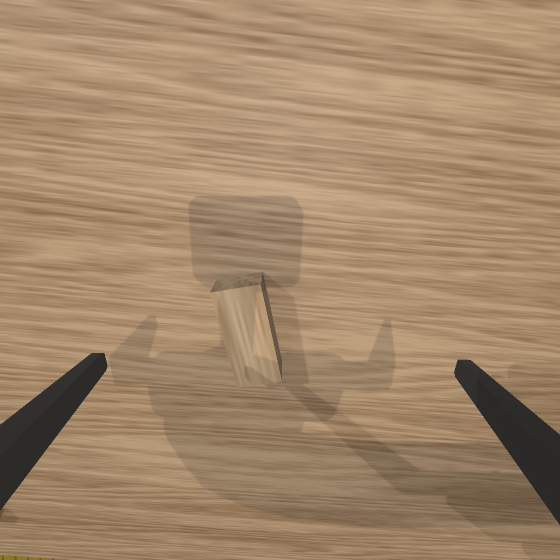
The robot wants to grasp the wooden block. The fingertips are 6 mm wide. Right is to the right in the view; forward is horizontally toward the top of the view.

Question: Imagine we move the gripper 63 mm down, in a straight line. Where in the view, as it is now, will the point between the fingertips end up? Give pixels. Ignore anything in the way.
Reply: [281, 281]

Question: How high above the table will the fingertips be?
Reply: -9 mm

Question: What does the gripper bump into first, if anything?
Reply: The table

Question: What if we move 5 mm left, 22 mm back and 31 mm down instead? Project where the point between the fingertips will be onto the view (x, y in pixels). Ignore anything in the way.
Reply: [269, 359]

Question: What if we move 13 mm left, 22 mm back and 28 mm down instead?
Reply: [250, 363]
